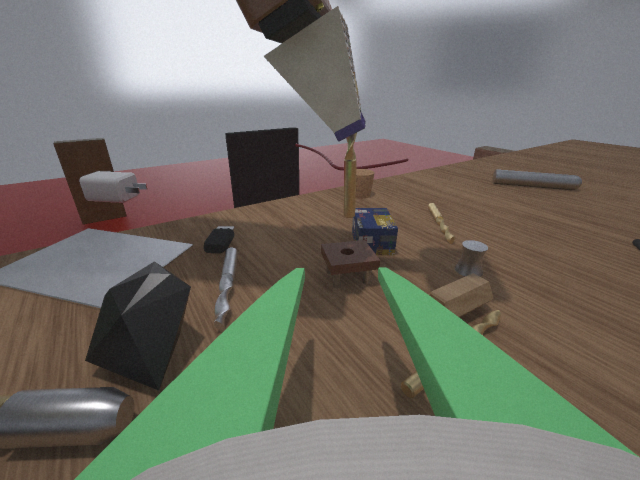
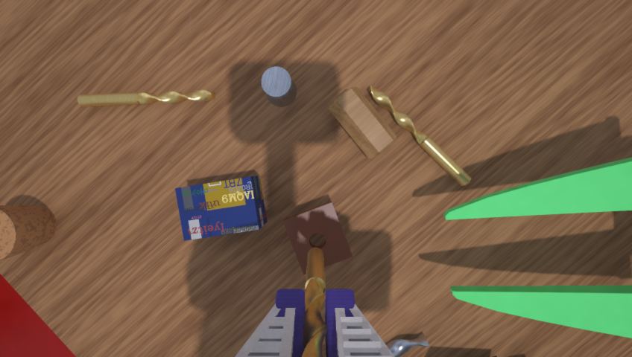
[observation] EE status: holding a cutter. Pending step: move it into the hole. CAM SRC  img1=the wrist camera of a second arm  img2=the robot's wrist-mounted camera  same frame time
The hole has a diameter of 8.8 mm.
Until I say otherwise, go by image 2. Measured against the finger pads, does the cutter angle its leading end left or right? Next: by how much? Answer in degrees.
0°
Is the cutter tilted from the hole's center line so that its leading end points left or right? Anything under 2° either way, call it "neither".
neither
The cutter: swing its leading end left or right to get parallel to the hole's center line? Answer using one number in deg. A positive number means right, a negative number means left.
1
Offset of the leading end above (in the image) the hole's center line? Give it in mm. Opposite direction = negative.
0.0
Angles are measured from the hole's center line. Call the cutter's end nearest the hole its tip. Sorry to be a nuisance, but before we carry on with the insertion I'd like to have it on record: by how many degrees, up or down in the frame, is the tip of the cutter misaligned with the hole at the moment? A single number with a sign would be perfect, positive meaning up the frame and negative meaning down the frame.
+2°
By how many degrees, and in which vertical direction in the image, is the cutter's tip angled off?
2° up
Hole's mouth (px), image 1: (347, 251)
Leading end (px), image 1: (349, 216)
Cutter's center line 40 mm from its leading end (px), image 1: (350, 149)
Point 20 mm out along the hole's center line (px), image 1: (348, 223)
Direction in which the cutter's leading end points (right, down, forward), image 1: [0.04, 0.88, 0.46]
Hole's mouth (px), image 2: (317, 241)
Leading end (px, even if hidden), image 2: (315, 254)
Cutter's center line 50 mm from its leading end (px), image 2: (315, 310)
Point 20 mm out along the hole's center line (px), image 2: (316, 251)
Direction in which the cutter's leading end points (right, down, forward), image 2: [0.00, -0.07, 1.00]
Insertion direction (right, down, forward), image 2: [0.02, -0.03, 1.00]
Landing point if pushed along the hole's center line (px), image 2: (316, 241)
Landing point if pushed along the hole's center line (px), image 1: (347, 251)
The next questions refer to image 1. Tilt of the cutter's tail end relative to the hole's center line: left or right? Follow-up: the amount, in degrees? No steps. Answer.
Left, 2°
